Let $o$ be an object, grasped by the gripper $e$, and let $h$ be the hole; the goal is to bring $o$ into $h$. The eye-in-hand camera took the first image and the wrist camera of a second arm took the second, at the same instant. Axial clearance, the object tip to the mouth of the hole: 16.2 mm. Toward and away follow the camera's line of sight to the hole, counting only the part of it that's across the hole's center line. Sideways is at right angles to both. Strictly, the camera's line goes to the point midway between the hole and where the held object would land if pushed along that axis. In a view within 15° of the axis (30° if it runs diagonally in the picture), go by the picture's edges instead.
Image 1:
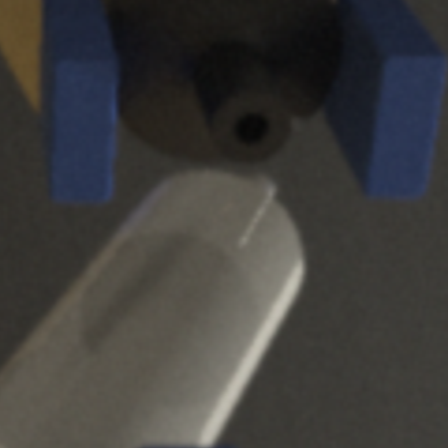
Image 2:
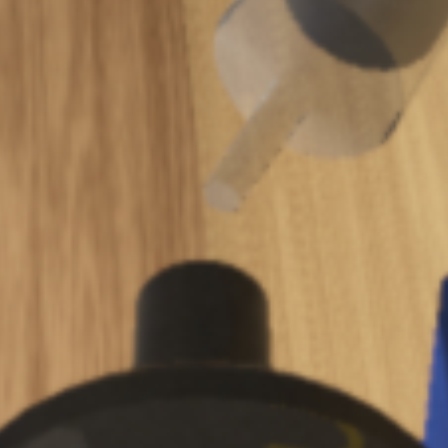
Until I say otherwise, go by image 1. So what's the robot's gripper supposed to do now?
Tilt the object's rear end 22.5 degrees to the right and 14.8 degrees further from the camera, pivoting on its leading end. Shift the object 1.9 mm to the right. Then guide it straight in.
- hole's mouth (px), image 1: [251, 128]
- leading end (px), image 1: [259, 186]
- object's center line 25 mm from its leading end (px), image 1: [205, 266]
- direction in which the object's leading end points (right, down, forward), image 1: [0.44, -0.38, 0.81]
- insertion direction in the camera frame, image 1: [0.00, -0.48, 0.88]
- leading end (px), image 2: [221, 196]
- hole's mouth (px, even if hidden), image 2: [202, 310]
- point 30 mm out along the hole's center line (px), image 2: [202, 106]
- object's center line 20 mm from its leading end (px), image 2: [303, 79]
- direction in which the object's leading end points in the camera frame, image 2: [-0.44, 0.53, -0.72]
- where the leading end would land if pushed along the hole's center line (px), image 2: [223, 316]
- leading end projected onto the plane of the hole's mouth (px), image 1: [238, 132]
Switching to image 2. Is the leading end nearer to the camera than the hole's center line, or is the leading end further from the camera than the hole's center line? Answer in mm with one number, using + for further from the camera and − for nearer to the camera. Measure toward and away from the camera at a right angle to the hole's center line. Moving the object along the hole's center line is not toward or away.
+0.7
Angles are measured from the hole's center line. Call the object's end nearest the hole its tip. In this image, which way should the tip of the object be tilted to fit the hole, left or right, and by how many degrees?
Right, 26.5 degrees
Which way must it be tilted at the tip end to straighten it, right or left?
right
